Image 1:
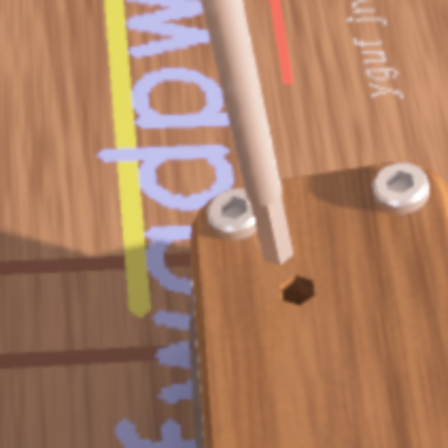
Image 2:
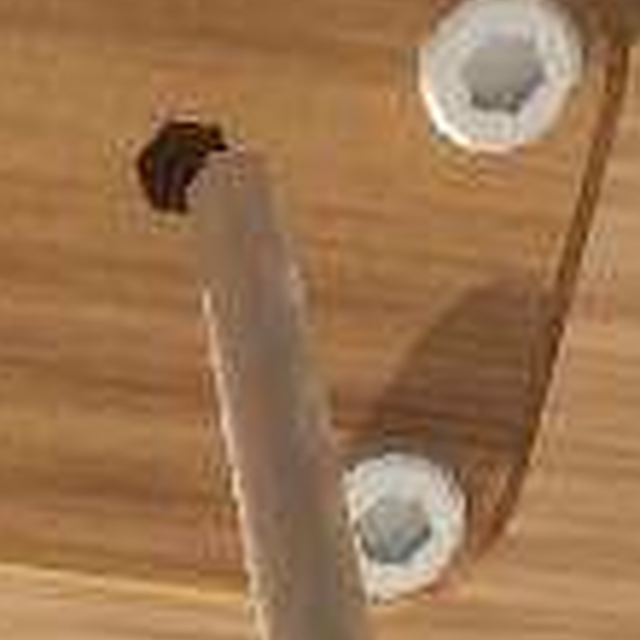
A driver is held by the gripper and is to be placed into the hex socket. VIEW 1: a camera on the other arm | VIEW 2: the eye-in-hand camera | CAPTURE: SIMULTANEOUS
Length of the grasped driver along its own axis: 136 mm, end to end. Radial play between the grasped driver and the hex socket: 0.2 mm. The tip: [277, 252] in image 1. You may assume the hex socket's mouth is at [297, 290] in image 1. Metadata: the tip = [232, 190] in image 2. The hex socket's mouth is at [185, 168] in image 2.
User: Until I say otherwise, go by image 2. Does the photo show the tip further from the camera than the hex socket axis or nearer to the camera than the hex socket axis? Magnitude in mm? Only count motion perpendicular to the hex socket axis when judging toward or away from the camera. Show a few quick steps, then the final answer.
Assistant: Image 2: tip at [232, 190], hex socket at [185, 168]
Image 1: tip at [277, 252], hex socket at [297, 290]
Let g be the gap along the axis, d the offset away from image 2's camera, and s the offset to the right in image 2
s ≈ 1.6 mm
In image 2 it looks 1.2 mm out along the axis: 0.37 g + 0.93 d - 0.01 s = 1.2
In image 1 it looks 4.3 mm out along the axis: 0.6 g + 0.24 d + 0.76 s = 4.3
Solving: g = 5.5 mm, d = -0.9 mm
Answer: nearer, 0.9 mm

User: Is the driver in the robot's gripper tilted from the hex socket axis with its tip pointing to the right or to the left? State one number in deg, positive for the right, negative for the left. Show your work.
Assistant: Tip at [232, 190]
30 mm back along its center line: [299, 542]
If it were straight, that would be at [299, 542]
The difference has a component of 0.0 px to the right
At about 30.49 px/mm, that's 0.0 / 30.49 = 0.0 mm
Its rear end leans asin(0.0 / 30) = 0° that way
Answer: 0

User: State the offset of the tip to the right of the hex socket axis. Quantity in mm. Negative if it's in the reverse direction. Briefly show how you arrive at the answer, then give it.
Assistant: Tip at [232, 190], hex socket at [185, 168]
Gap along the axis ≈ 5.3 mm
Pushed straight in, it lands at [222, 137]
Its miss has a component of 42.7 px to the right
Scale that way ≈ 25.92 px/mm
Offset = 42.7 / 25.92 = 1.6 mm
Answer: 1.6

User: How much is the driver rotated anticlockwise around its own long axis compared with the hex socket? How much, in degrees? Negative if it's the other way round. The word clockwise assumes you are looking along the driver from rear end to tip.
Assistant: 8

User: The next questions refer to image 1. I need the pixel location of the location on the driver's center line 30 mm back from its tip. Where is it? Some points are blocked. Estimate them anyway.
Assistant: [232, 52]

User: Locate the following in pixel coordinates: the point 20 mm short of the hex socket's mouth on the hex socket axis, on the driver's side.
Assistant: [272, 169]

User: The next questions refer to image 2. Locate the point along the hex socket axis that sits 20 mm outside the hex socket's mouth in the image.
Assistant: [221, 383]

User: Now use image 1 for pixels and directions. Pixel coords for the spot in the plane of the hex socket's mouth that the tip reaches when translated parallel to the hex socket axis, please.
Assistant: [283, 283]

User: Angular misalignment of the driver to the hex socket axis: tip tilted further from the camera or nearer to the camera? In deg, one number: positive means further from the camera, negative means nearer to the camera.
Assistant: 0
